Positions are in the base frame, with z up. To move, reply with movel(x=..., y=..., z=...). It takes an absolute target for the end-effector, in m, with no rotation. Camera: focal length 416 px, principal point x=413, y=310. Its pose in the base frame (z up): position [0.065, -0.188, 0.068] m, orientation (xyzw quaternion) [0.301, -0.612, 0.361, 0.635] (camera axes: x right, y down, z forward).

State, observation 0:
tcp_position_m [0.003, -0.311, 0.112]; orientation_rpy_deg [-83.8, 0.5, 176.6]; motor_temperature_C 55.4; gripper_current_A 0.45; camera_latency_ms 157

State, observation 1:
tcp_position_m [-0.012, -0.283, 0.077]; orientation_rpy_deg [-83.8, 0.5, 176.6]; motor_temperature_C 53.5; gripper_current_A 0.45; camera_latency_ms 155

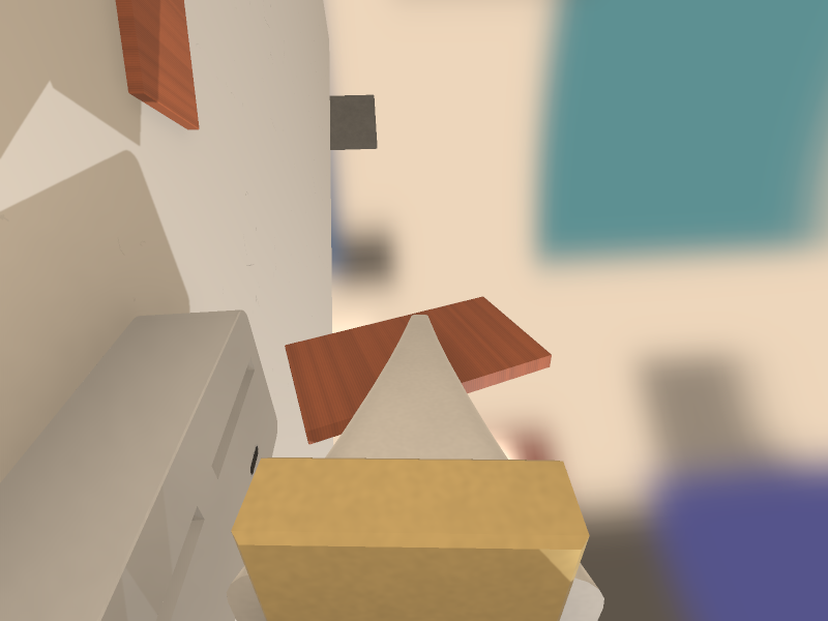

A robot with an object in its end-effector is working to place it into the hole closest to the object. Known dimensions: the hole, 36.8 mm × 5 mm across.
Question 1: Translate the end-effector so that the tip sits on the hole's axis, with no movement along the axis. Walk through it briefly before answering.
Now at [-0.012, -0.283, 0.077]
Move by [-0.005, 0.001, 0.000]
x: -0.012 - 0.005 = -0.017
y: -0.283 + 0.001 = -0.282
z: 0.077 + 0.000 = 0.077
=> movel(x=-0.017, y=-0.282, z=0.077)
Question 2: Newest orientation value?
[-83.8, 0.5, 176.6]
